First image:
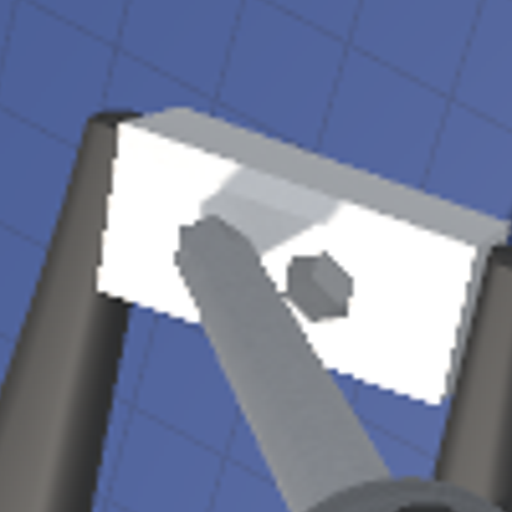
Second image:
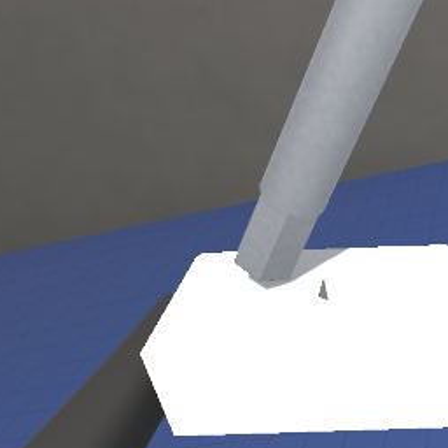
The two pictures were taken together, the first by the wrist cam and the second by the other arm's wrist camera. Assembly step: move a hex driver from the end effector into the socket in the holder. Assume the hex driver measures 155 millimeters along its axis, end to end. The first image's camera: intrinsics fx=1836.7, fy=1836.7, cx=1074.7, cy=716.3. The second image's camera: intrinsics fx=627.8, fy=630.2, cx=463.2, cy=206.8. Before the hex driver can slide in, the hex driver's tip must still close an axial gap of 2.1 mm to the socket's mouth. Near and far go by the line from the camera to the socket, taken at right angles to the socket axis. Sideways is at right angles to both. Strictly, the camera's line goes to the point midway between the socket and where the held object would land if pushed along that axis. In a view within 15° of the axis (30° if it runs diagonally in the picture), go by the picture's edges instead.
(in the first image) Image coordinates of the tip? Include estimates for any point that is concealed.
(210, 249)
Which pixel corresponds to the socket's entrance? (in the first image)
(316, 288)
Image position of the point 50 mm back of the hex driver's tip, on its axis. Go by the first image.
(300, 417)
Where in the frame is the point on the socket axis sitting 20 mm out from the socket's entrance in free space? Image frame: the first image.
(236, 333)
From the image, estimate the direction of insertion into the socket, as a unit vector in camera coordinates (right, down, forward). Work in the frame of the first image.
[-0.01, -0.42, 0.91]
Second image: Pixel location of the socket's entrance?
(348, 280)
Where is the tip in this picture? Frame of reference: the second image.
(262, 264)
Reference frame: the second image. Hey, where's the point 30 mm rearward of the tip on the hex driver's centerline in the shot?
(364, 34)
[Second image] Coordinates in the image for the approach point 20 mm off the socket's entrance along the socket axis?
(322, 125)
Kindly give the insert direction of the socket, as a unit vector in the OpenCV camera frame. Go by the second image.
[0.03, 0.85, 0.53]
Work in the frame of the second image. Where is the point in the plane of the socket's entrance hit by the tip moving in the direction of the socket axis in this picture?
(266, 278)
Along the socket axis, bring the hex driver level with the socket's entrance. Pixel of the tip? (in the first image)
(219, 246)
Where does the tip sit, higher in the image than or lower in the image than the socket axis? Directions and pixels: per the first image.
Higher
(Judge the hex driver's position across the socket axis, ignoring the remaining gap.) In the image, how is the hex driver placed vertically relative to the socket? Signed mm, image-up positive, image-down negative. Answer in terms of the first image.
+7.7 mm
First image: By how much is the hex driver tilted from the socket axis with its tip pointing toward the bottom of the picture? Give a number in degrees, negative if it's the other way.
-17.1
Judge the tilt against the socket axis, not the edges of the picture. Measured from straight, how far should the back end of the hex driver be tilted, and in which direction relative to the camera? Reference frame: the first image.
24.7°, away from the camera
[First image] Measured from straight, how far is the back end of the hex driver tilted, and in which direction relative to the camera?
24.7°, toward the camera
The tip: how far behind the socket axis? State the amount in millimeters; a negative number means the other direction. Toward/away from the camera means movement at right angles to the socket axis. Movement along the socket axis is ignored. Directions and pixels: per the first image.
6.4
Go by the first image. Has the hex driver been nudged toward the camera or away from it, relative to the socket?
Away from it
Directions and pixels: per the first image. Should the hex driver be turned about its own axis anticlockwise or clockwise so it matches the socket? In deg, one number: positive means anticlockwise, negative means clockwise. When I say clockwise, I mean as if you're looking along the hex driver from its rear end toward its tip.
-5.2
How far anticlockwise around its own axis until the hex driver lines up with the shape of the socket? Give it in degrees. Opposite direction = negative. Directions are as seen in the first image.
-5.2
